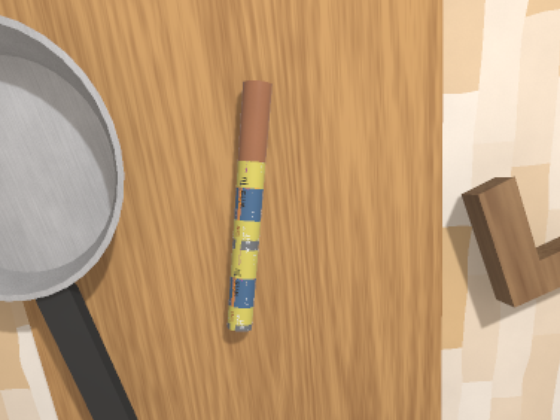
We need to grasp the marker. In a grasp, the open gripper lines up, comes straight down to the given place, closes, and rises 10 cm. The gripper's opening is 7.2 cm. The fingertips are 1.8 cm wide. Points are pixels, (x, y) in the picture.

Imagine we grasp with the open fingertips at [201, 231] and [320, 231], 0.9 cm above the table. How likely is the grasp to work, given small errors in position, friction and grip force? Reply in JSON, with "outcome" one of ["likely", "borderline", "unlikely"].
{"outcome": "borderline"}
